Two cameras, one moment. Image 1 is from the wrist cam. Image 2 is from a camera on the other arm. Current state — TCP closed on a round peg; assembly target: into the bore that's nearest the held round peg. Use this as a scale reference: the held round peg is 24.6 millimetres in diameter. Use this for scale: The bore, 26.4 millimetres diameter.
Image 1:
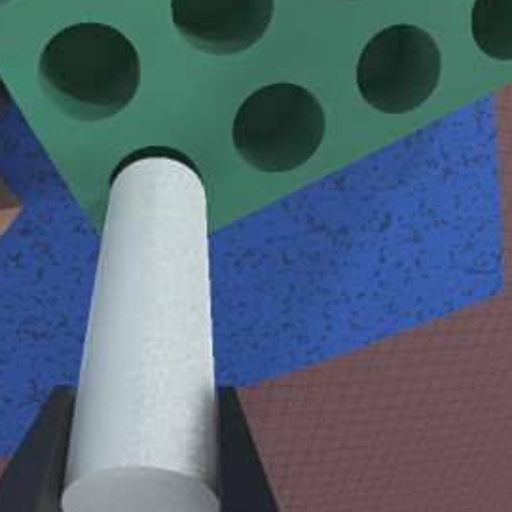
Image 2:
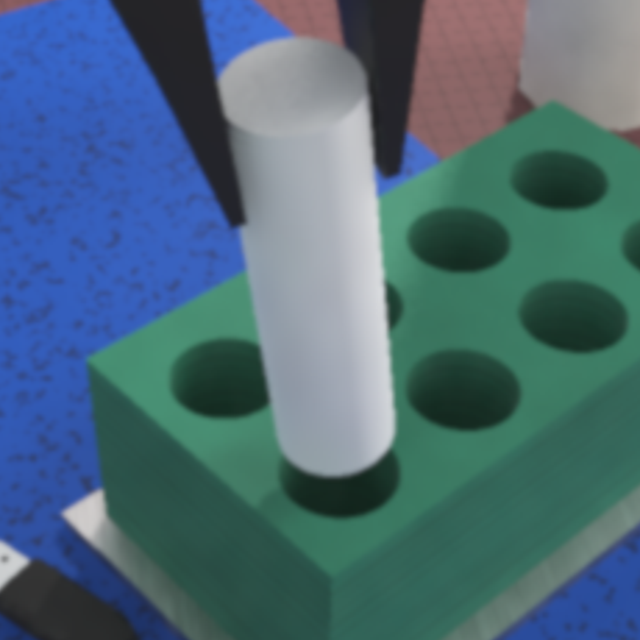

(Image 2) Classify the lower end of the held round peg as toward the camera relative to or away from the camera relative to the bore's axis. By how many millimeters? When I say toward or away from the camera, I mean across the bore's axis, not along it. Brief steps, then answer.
Image 2: tip at (335, 427), bore at (339, 471)
Image 1: tip at (157, 199), bore at (155, 190)
Let g be the gap along the axis, d the offset away from image 2's camera, and s the offset to the right in image 2
s ≈ -1.1 mm
In image 2 it looks 9.0 mm out along the axis: 0.67 g + 0.74 d = 9.0
In image 1 it looks 2.6 mm out along the axis: 0.45 g - 0.79 d + 0.42 s = 2.6
Solving: g = 10.9 mm, d = 2.3 mm
So: away, 2.3 mm
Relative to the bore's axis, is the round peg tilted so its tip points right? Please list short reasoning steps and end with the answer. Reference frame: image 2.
Tip at (335, 427)
50 mm back along its center line: (314, 264)
If it were straight, that would be at (342, 242)
The difference has a component of 27.0 px left
At about 5.4 px/mm, that's 27.0 / 5.4 = 5.0 mm
Its tail end leans asin(5.0 / 50) = 6° that way, so its tip points right
So: yes
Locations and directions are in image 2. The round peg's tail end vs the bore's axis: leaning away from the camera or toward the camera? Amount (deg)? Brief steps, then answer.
If it were straight, the round peg would be seen about 44° from end-on
It's seen about 37° from end-on
Its tail end leans 44 - 37 = 7° toward the camera, so its tip points away from the camera
So: toward, 7°
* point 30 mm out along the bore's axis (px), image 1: (167, 245)
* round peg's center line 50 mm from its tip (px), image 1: (149, 331)
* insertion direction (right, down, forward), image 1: [-0.17, -0.43, 0.88]
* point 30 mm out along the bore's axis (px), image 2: (343, 370)
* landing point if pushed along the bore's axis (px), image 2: (334, 463)
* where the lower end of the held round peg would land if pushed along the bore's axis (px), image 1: (153, 181)
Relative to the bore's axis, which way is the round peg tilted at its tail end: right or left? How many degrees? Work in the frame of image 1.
left, 8°
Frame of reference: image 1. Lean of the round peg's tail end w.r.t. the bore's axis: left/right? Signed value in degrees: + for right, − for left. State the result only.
-8
